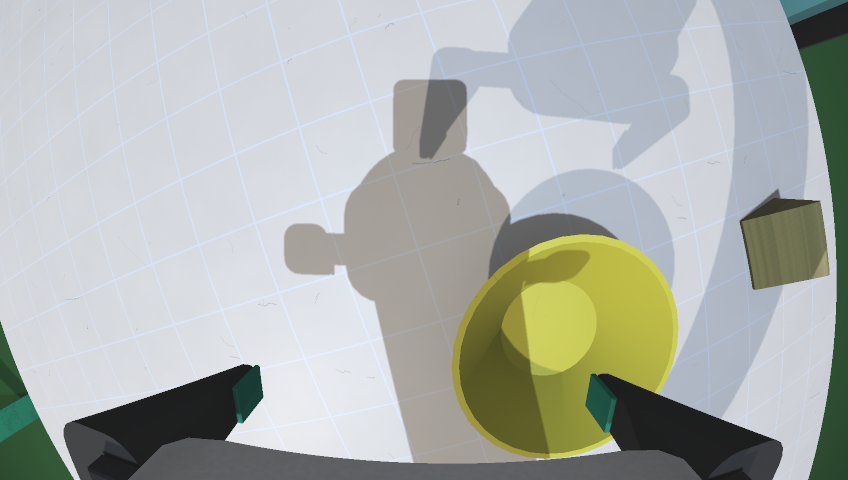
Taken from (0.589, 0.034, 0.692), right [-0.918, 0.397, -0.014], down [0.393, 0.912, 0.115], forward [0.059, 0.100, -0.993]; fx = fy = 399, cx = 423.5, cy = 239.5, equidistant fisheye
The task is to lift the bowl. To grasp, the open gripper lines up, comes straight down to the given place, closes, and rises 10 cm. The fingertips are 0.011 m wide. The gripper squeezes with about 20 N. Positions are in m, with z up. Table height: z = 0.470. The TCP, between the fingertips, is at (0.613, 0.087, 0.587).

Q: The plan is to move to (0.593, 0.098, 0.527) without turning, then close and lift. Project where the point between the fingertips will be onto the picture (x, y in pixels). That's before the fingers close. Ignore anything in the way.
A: (478, 333)

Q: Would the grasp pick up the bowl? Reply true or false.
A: false

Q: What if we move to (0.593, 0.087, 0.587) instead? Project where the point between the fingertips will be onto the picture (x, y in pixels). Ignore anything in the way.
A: (489, 368)

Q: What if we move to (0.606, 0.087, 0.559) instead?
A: (445, 349)
